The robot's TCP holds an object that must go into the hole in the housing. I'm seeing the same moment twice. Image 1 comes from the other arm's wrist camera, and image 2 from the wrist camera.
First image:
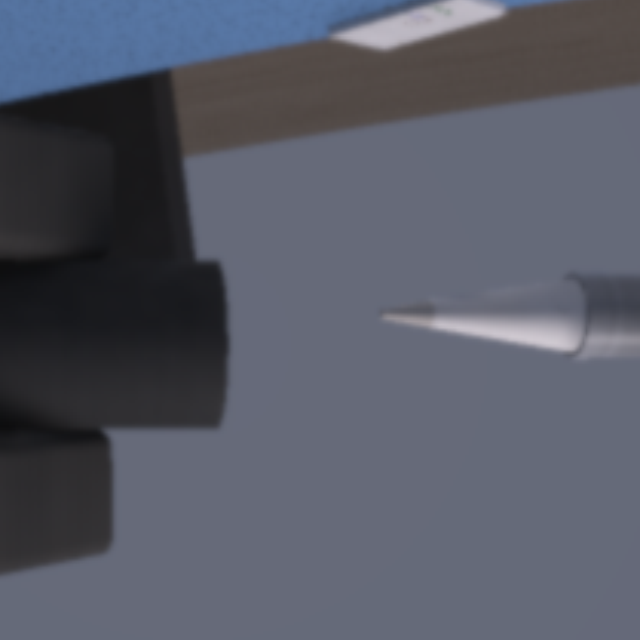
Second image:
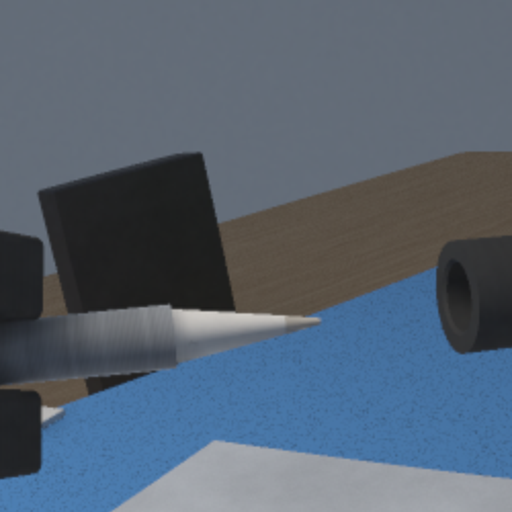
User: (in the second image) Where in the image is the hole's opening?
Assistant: [456, 297]
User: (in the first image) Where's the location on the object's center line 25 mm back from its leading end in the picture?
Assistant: [614, 315]
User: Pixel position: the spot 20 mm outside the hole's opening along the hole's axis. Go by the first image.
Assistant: [432, 344]
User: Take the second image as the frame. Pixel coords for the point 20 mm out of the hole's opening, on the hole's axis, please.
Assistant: [311, 312]
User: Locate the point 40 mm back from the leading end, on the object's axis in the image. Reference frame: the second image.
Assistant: [25, 351]
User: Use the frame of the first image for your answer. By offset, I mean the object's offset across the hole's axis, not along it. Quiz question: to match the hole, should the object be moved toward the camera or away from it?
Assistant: Toward it
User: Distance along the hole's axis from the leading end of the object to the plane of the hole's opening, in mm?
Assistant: 17 mm
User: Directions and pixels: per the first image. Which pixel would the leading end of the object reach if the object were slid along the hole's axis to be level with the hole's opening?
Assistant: [205, 312]
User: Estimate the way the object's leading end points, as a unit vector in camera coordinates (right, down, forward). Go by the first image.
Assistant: [-0.99, 0.00, -0.12]
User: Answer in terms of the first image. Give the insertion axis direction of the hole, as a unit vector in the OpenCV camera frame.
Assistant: [-0.99, 0.00, -0.12]
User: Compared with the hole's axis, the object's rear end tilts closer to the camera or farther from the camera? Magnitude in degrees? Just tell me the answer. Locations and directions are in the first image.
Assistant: 0°
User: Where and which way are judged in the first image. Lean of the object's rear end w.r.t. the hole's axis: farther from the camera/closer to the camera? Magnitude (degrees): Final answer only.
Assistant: 0°
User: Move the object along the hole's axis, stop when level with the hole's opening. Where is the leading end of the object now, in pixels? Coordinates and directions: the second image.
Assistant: [436, 308]
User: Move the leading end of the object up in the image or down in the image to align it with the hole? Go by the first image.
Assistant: Down
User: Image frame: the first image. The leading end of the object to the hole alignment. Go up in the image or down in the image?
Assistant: Down
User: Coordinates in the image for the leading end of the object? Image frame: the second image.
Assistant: [320, 321]
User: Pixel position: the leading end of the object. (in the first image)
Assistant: [381, 313]
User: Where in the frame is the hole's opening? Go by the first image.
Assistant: [216, 344]
